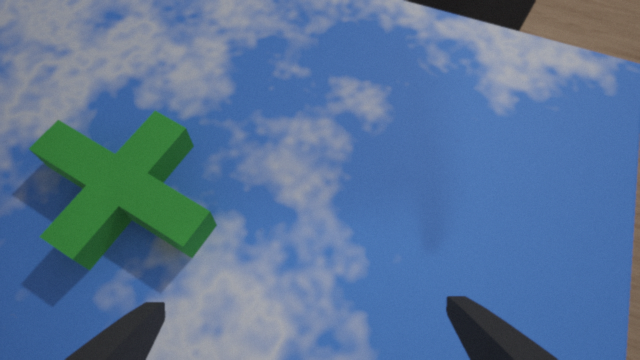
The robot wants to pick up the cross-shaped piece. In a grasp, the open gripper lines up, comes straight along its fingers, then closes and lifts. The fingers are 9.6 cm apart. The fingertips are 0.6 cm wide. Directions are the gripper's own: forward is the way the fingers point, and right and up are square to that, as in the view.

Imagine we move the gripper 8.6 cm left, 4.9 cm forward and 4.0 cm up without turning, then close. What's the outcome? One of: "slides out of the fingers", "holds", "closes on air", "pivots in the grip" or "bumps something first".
holds
